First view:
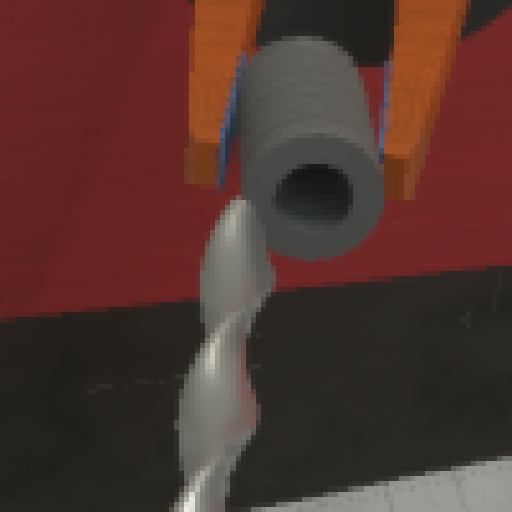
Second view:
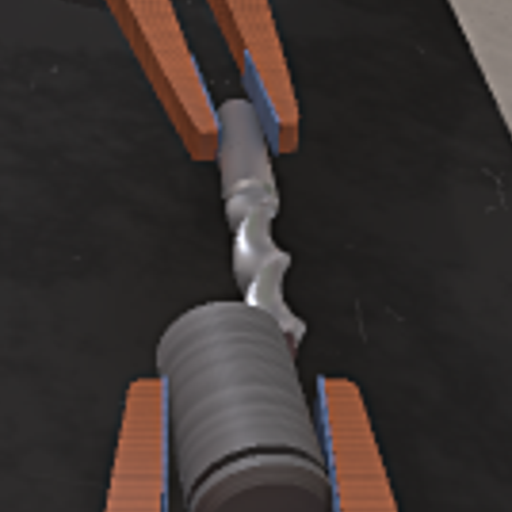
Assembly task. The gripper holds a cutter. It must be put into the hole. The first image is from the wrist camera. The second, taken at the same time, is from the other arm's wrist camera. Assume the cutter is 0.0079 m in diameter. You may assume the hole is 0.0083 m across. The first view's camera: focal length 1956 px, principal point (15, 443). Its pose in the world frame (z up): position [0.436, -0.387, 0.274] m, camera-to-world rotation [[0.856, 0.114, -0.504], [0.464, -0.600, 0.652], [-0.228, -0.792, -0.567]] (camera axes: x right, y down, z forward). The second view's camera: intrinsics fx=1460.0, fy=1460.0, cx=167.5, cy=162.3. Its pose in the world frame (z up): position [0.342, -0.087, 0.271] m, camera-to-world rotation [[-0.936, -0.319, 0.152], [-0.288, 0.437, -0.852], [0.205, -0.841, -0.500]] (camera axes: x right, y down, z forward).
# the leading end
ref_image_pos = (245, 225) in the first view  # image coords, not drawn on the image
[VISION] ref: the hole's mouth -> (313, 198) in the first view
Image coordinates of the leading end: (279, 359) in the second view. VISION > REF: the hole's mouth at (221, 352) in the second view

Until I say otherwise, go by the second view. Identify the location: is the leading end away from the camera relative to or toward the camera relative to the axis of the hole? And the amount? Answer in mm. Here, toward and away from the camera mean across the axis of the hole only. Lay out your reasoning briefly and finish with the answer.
The second view: leading end at (279, 359), hole at (221, 352)
The first view: leading end at (245, 225), hole at (313, 198)
Let g be the gap along the axis, d the offset away from the second view's camera, and s the offset to the right in the second view
s ≈ 6.2 mm
In the second view it looks -2.6 mm out along the axis: 0.67 g - 0.74 d + 0.02 s = -2.6
In the first view it looks 1.6 mm out along the axis: 0.47 g + 0.8 d - 0.38 s = 1.6
Solving: g = 0.8 mm, d = 4.4 mm
So: 4.4 mm away
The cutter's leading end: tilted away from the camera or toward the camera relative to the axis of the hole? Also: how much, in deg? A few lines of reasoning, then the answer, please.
Leading end at (279, 359)
50 mm back along its center line: (251, 199)
If it were straight, that would be at (209, 131)
The difference has a component of 69.3 px away from the camera
At about 5.54 px/mm, that's 69.3 / 5.54 = 12.5 mm
Its rear end leans asin(12.5 / 50) = 14° that way, so its leading end points toward the camera
So: 14° toward
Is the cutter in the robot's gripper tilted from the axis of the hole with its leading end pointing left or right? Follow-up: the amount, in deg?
4° left
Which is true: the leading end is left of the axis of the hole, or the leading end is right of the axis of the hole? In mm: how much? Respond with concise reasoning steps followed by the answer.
Leading end at (279, 359), hole at (221, 352)
Gap along the axis ≈ 0.9 mm
Pushed straight in, it lands at (280, 365)
Its miss has a component of 53.9 px right
Scale that way ≈ 8.64 px/mm
Offset = 53.9 / 8.64 = 6.2 mm
So: 6.2 mm right
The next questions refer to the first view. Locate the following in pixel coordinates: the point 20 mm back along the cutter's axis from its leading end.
(226, 358)
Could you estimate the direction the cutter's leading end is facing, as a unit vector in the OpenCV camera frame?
[0.17, -0.74, 0.65]
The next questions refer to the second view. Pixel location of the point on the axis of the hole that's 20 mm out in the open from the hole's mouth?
(194, 247)
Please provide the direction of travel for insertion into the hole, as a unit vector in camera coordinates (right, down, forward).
[0.14, 0.55, -0.82]
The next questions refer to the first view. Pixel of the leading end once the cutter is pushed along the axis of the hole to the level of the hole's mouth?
(245, 221)
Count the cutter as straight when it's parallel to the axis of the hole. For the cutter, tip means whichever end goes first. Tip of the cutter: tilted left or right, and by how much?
Right by 9°
